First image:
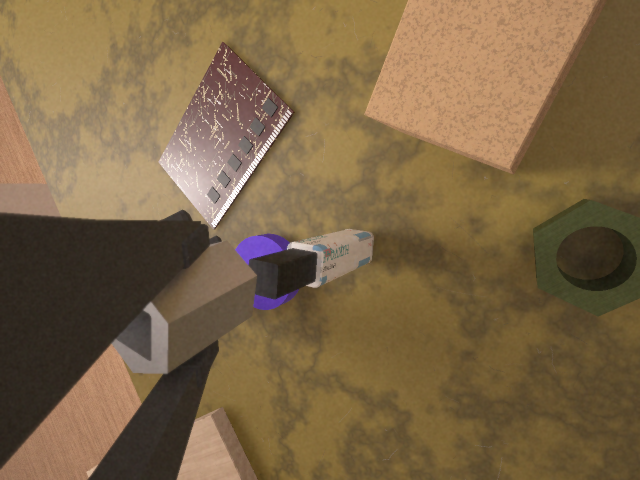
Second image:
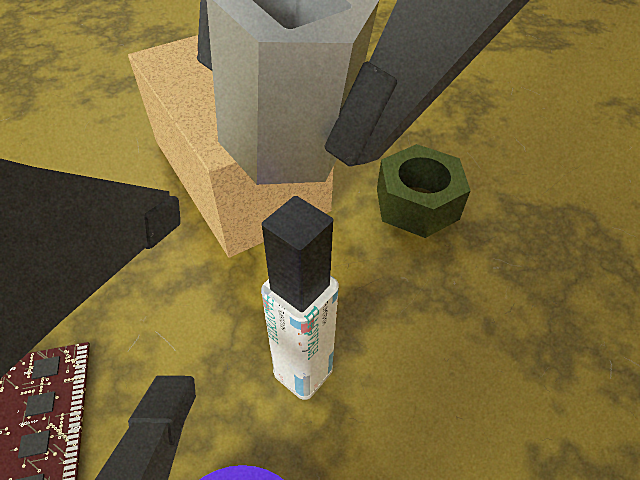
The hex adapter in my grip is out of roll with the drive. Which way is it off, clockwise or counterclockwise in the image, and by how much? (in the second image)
Clockwise, by 11°.

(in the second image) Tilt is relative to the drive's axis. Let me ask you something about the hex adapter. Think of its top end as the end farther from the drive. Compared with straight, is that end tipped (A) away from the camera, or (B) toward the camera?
B

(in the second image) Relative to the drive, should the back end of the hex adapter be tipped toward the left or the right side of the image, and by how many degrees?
Toward the left side, 6 degrees

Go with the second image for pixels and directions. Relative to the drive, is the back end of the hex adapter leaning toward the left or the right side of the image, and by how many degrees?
Toward the right side, 6 degrees

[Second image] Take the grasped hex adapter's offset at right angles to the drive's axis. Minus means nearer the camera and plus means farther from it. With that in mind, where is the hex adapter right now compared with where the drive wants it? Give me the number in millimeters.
+4.0 mm

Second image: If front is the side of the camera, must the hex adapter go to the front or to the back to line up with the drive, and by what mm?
To the front, 4.0 mm.

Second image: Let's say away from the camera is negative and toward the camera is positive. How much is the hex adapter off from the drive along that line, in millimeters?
-4.0 mm

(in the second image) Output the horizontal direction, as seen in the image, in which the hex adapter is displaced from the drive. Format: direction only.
left
